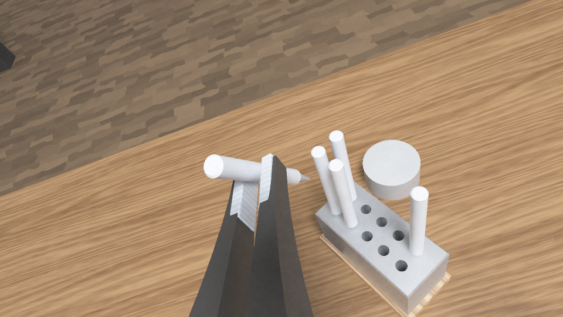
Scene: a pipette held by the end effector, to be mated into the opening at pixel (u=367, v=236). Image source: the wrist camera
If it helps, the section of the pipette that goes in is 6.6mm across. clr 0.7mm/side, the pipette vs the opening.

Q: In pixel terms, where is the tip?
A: (309, 179)
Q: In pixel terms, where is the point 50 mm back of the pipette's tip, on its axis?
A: (274, 174)
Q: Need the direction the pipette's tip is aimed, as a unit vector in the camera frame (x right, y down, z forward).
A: [0.42, 0.10, 0.90]
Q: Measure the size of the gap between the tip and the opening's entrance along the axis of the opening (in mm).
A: 67.3 mm
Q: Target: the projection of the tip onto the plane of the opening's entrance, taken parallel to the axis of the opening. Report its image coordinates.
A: (327, 225)
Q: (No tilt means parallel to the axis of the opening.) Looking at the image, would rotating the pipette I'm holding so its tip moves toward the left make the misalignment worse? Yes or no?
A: No
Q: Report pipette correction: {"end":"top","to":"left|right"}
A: {"end":"top","to":"right"}
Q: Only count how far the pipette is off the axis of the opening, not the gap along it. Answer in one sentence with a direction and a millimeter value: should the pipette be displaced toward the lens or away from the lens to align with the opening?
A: It should be displaced 17.3 mm toward the lens.
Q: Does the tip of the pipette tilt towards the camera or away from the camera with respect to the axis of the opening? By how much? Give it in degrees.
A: Away, 26 deg
